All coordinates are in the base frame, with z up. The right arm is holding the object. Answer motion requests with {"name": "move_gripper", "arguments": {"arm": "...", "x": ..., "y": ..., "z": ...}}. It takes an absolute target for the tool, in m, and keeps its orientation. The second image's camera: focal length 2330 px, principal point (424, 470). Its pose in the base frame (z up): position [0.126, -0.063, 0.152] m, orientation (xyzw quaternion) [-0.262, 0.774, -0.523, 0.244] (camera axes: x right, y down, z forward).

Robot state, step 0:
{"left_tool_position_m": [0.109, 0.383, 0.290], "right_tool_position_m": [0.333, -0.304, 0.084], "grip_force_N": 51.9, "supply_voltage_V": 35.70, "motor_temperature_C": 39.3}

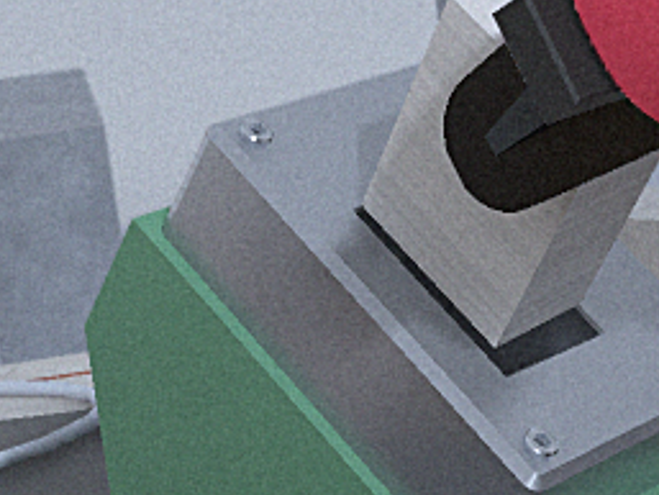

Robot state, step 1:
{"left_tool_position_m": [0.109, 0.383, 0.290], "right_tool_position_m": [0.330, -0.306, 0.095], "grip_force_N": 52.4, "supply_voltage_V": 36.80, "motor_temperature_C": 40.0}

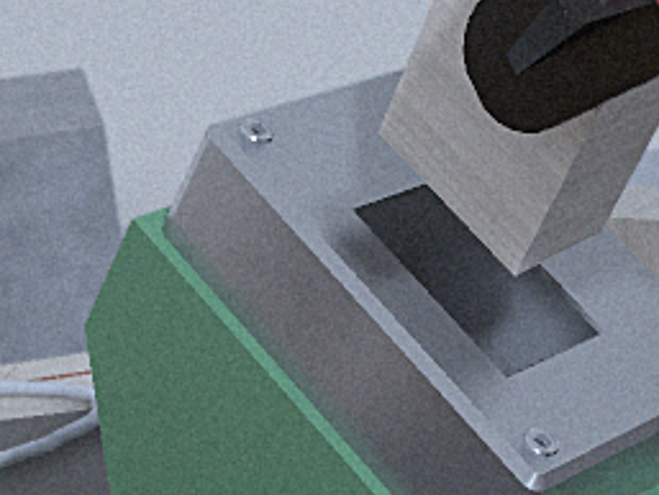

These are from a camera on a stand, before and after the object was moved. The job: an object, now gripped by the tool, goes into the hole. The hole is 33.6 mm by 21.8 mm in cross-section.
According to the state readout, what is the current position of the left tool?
[0.109, 0.383, 0.290]

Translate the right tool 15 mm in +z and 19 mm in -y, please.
{"name": "move_gripper", "arguments": {"arm": "right", "x": 0.330, "y": -0.325, "z": 0.110}}
